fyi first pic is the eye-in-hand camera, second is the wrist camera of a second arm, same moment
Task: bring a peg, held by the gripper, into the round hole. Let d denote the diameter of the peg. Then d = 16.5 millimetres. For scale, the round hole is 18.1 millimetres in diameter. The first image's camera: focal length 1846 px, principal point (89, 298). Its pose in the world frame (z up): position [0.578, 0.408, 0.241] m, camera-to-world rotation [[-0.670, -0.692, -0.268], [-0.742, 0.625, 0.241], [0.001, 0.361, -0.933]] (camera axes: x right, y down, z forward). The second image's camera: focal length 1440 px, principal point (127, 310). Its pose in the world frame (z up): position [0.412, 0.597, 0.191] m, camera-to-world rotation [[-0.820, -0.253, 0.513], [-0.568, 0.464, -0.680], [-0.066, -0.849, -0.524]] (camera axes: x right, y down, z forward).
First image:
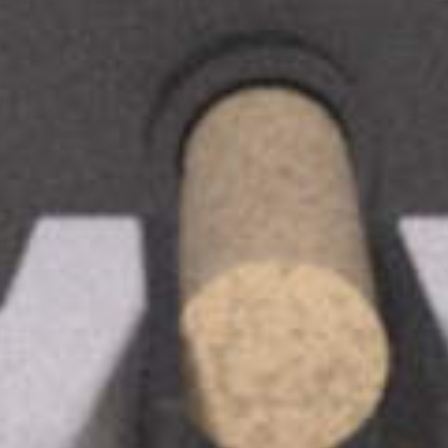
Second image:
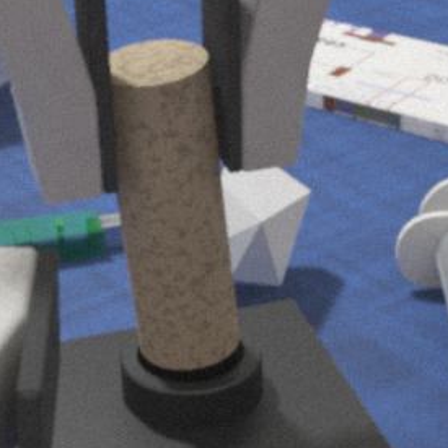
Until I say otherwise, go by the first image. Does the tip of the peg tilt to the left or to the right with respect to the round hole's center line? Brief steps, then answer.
Tip at (266, 168)
30 mm back along its center line: (272, 271)
If it were straight, that would be at (297, 270)
The difference has a component of 24.3 px to the left
At about 11.63 px/mm, that's 24.3 / 11.63 = 2.1 mm
Its tail end leans asin(2.1 / 30) = 4° that way, so its tip points to the right
=> Right
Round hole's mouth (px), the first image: (264, 161)
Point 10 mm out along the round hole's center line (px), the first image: (273, 191)
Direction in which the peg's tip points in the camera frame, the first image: [0.07, -0.36, 0.93]
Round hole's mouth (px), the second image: (190, 351)
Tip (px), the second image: (189, 340)
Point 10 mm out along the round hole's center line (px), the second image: (187, 300)
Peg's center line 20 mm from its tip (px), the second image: (175, 236)
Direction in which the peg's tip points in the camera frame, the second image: [0.14, 0.83, 0.54]
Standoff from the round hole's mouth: 2.3 mm
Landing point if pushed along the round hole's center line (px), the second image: (190, 351)
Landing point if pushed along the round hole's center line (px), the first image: (264, 161)
